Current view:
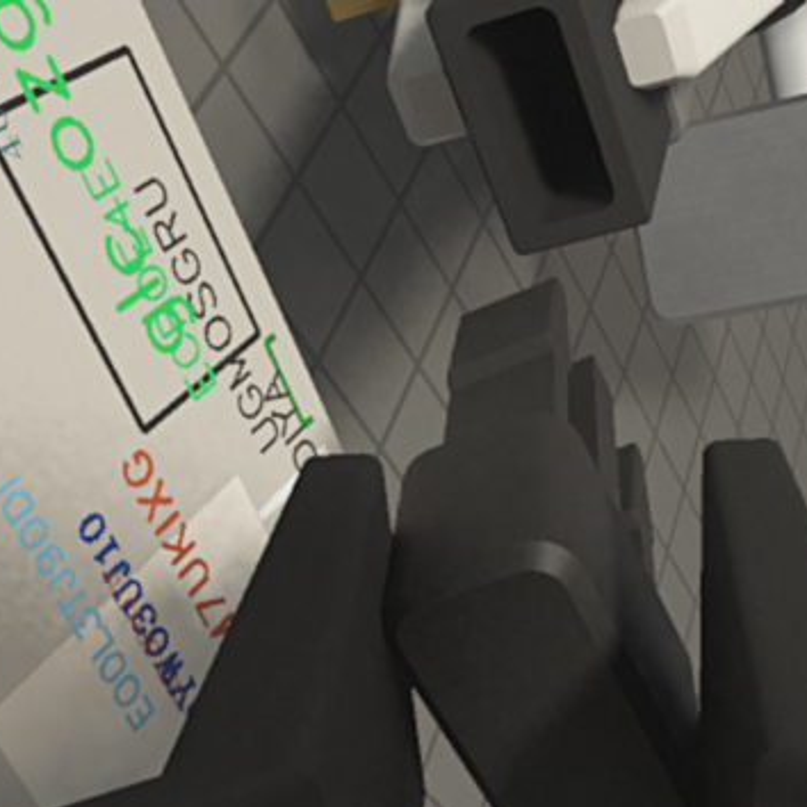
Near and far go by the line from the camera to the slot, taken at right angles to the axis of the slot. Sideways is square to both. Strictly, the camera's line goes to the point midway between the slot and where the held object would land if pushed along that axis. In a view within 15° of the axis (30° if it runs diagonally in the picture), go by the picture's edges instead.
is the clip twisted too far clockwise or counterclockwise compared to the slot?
counterclockwise
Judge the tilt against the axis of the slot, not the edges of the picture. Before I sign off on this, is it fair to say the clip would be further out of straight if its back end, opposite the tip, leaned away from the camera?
No
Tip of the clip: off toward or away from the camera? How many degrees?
Away, 5.8°
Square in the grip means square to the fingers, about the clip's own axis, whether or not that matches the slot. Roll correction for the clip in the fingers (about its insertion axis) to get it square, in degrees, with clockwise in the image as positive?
21.4°
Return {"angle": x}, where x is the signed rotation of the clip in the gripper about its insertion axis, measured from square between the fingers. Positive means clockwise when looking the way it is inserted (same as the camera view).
{"angle": -21.4}
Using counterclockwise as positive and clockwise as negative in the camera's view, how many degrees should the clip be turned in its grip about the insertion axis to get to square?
-21.4°
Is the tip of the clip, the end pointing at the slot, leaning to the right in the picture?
No
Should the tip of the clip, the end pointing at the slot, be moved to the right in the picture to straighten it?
Yes
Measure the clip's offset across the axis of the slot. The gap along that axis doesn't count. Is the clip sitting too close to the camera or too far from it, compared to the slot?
Too far
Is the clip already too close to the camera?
No
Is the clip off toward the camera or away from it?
away
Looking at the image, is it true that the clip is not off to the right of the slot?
No
